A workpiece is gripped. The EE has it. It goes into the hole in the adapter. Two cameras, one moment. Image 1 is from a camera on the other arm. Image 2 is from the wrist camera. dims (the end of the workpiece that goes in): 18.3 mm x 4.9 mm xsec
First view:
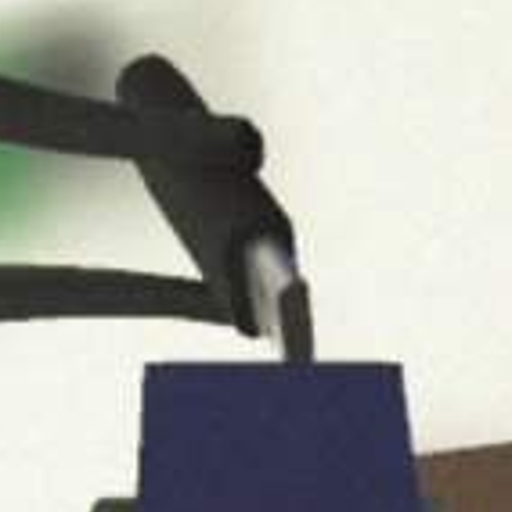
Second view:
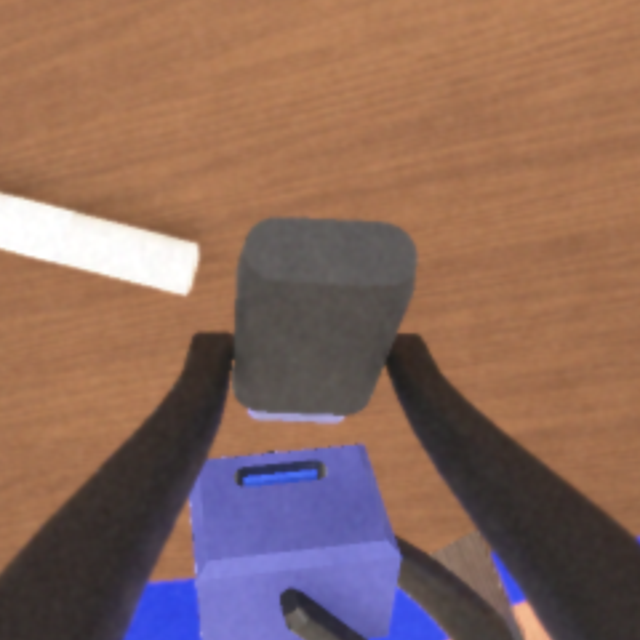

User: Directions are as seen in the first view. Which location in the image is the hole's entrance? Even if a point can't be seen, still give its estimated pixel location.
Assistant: (317, 449)
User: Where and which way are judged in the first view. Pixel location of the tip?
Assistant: (297, 329)
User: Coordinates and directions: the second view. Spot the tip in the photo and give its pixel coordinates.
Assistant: (296, 409)
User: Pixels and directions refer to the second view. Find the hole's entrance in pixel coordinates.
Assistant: (280, 473)
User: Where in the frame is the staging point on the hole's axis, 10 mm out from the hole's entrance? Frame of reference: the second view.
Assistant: (281, 437)
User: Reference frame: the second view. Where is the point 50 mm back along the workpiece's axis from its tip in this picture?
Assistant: (329, 259)
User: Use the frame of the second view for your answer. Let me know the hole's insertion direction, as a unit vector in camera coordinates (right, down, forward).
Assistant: [0.00, 0.80, 0.60]
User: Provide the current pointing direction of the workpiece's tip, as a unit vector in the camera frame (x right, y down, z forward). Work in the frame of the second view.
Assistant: [-0.05, 0.49, 0.87]
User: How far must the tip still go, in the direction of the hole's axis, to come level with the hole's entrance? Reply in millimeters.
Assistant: 18.8 mm
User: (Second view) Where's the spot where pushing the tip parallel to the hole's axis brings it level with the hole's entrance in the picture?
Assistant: (294, 479)
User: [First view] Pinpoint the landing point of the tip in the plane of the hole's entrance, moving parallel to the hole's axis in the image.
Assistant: (303, 437)
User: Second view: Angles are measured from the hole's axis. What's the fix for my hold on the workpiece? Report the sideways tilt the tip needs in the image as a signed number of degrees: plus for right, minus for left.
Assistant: 4°
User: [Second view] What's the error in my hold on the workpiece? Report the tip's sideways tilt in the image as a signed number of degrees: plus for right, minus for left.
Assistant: -4°
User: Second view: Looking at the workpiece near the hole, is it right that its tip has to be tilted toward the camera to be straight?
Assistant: Yes
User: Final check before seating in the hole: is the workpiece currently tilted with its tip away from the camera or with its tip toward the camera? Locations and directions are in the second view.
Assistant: It is tilted with its tip 24° away from the camera.
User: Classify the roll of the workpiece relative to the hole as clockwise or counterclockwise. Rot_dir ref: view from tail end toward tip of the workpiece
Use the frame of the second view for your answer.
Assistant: Clockwise
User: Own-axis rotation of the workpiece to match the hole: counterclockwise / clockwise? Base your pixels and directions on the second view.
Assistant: Counterclockwise
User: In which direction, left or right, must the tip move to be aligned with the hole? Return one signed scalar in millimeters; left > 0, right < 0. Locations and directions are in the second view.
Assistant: +2.8
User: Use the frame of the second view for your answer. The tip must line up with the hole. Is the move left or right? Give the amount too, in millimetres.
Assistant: Left, 2.8 mm
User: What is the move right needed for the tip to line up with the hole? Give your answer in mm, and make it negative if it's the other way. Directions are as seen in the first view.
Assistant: +1.6
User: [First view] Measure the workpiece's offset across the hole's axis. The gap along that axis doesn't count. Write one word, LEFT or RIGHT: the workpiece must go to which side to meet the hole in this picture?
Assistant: RIGHT
